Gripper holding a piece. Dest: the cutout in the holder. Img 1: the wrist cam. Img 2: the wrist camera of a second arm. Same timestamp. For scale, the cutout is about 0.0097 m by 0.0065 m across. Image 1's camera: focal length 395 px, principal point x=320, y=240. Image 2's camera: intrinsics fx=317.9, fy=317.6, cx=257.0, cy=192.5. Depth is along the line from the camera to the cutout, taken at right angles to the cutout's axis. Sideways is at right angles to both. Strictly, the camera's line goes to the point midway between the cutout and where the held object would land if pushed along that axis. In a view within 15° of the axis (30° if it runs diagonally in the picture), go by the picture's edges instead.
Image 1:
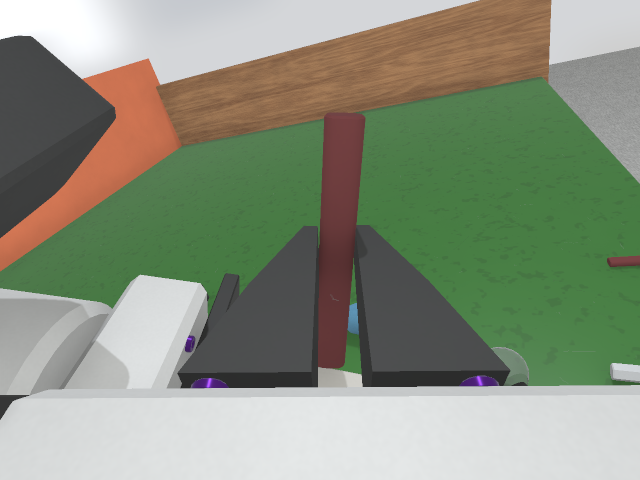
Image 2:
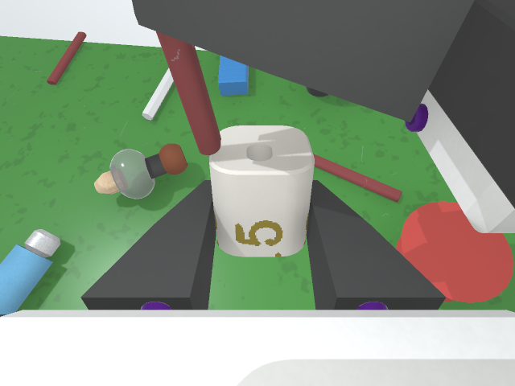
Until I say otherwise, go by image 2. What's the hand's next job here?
Tilt the piece's tail end 10° right and 11° farther from the camera, pivoting on its tip. Shift the piece 12.0 mm right and 0.6 mm farther from the camera. Then push it straight in.
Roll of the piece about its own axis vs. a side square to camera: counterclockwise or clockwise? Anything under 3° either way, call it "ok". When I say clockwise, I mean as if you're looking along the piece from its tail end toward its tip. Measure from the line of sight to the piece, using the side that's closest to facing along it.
clockwise
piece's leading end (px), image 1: x=329, y=362
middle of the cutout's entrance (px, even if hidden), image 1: x=331, y=407
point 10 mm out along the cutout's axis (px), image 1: x=341, y=385
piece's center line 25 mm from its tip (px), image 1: x=334, y=287
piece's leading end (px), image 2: x=210, y=145
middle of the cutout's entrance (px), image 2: x=259, y=152
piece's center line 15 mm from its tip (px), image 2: x=192, y=89
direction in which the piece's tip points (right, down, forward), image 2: [0.15, 0.69, 0.71]
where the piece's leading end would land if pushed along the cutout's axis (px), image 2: x=211, y=154
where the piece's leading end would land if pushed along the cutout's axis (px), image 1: x=327, y=368
